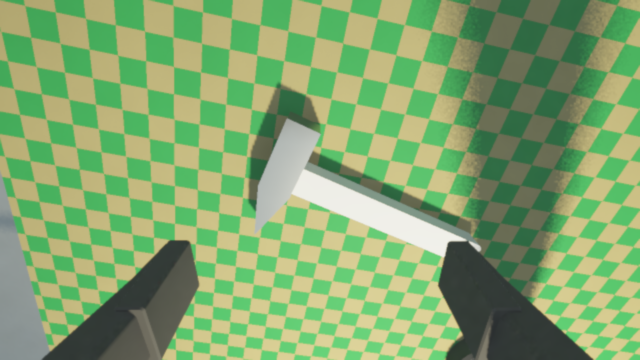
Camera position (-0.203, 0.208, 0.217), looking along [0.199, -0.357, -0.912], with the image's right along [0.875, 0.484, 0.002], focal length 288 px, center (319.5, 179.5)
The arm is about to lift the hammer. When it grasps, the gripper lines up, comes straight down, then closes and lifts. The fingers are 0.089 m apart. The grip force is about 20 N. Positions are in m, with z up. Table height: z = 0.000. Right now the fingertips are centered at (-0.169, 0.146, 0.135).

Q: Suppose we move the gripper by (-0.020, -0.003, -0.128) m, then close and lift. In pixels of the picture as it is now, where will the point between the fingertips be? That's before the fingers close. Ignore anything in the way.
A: (293, 142)

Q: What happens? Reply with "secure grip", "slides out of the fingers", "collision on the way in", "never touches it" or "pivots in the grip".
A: secure grip
